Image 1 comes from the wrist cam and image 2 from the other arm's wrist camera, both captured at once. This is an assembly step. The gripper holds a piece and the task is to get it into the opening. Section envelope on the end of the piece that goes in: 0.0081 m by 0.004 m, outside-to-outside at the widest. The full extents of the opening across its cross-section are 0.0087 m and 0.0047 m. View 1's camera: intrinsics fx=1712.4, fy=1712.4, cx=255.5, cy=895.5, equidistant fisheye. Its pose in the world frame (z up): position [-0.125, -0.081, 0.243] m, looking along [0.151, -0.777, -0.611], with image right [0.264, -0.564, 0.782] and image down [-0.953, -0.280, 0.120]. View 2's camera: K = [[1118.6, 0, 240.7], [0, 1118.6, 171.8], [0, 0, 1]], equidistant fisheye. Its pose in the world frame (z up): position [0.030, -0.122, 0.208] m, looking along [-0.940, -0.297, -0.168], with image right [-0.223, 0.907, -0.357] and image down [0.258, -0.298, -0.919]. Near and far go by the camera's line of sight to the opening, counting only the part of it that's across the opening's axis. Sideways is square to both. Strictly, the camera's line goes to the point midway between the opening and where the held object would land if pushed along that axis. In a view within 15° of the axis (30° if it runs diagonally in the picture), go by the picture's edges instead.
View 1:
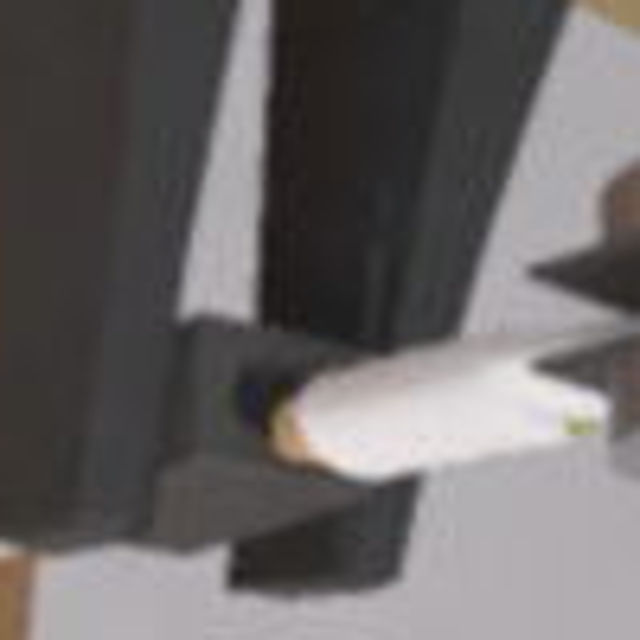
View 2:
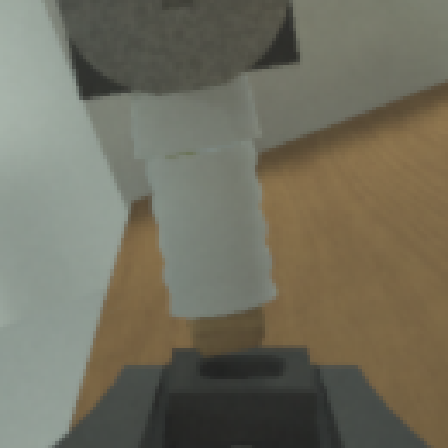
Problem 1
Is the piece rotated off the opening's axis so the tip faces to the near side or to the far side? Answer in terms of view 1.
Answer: near side

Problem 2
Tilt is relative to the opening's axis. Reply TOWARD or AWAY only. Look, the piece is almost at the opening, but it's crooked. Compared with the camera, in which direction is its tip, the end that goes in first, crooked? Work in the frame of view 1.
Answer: TOWARD

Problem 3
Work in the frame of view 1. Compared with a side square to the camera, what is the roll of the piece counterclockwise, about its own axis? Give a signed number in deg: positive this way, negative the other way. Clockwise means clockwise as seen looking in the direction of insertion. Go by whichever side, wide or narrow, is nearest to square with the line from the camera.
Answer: -16

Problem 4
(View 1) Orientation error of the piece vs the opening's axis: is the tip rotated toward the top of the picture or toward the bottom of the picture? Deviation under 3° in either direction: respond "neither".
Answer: up
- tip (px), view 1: (312, 435)
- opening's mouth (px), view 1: (291, 402)
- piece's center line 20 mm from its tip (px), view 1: (530, 385)
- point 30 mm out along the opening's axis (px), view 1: (578, 285)
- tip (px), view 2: (230, 345)
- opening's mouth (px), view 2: (241, 366)
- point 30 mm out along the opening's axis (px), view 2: (242, 85)
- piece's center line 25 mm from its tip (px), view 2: (194, 118)
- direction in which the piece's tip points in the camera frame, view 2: [0.14, 0.96, 0.25]
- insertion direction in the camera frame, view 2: [0.00, 0.96, 0.27]
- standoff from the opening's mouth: 1.3 mm
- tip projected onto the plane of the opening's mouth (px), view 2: (230, 356)
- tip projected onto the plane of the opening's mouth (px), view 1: (302, 439)
